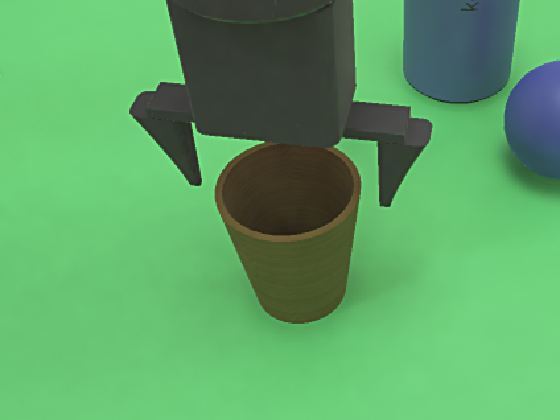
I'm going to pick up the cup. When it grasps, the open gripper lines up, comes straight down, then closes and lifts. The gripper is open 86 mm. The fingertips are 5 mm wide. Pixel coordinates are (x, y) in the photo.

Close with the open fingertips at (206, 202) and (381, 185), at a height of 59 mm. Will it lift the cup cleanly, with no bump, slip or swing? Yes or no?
Yes
